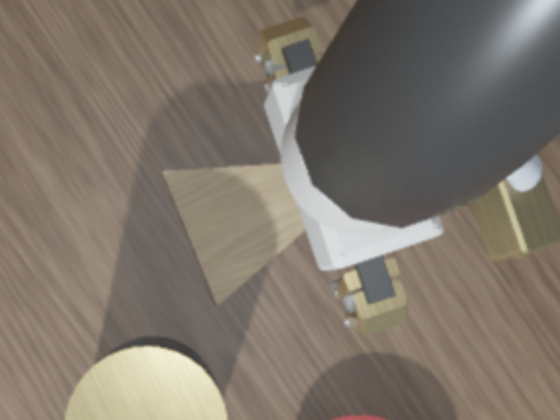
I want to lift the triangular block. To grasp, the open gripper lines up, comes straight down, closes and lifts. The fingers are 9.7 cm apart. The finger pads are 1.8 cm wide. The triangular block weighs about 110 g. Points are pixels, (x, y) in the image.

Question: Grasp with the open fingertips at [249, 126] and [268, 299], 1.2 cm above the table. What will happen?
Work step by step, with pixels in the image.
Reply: Way in: clear.
The fingers overlap it by 2.9 cm from their tips.
Width at the pads: 5.6 cm
Once gripped, the pads press on it about 20° from head-on.
Weight: about 110 g
Center of mass: [253, 214], 0.5 cm horizontally from the middle of where it's gripped
The pads can hold that.
Answer: It's held firmly, and lifts cleanly.
